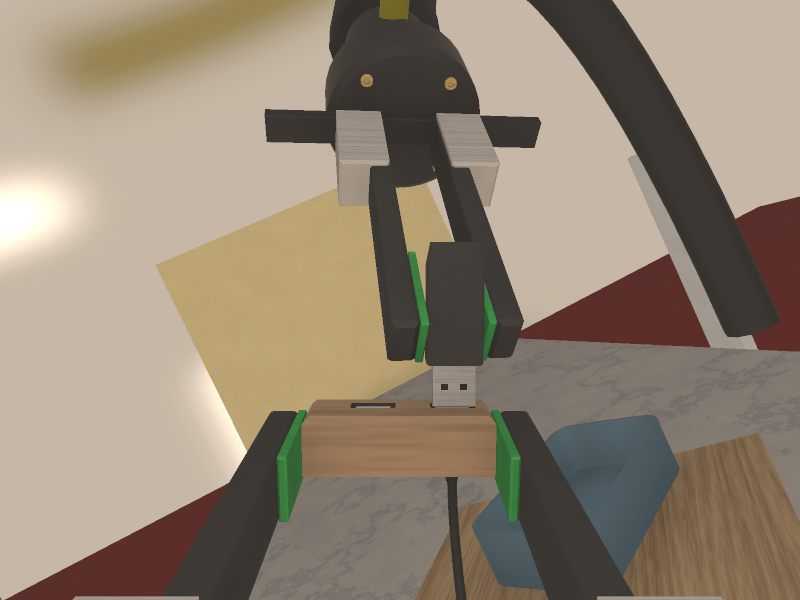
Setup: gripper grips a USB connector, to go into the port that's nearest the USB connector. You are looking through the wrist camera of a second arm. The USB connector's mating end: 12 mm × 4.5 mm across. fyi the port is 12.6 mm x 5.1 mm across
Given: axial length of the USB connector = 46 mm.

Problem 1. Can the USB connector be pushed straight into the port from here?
Yes. It's lined up and straight, so guide it straight in.
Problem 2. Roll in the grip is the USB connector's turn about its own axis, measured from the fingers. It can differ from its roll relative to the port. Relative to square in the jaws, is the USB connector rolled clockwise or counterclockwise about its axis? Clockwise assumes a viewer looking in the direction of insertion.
clockwise
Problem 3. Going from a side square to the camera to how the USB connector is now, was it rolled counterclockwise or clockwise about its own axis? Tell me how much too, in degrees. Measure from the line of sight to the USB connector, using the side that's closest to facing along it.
5 degrees counterclockwise
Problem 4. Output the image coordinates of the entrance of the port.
(452, 405)
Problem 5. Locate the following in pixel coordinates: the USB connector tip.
(453, 404)
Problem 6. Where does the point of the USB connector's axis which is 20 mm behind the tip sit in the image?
(453, 334)
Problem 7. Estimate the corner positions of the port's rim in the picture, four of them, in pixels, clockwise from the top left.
(429, 402), (473, 402), (475, 407), (430, 407)
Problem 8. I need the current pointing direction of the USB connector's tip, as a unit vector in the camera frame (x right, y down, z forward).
[0.00, 0.99, 0.11]
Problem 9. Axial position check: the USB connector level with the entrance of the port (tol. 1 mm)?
yes
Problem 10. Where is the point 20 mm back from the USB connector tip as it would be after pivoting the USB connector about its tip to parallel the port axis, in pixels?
(453, 334)
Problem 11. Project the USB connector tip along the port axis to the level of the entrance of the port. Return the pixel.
(453, 405)
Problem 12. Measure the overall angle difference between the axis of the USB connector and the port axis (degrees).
0
